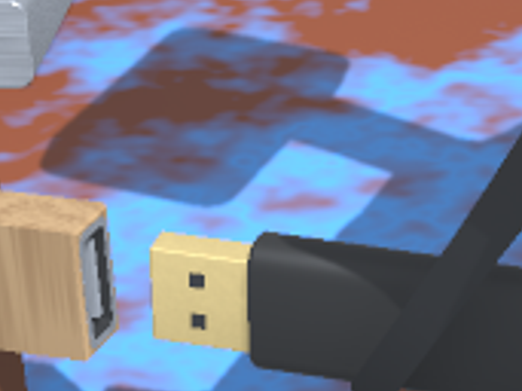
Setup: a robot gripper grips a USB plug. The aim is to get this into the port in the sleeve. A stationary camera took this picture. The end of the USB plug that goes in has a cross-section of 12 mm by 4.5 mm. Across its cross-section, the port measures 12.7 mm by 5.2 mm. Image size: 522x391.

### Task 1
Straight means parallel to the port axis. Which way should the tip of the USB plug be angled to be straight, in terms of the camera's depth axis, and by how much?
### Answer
Away from the camera, 7°
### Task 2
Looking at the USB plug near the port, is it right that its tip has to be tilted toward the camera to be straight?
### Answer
No
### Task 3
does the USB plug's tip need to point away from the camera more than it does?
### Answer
yes
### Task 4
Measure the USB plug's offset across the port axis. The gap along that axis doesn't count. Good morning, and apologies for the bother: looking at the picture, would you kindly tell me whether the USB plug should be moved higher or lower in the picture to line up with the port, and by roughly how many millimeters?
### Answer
Lower, by 1 mm
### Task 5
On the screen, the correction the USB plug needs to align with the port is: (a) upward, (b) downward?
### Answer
(b) downward
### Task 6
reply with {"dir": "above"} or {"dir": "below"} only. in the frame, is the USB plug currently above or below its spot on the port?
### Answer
{"dir": "above"}
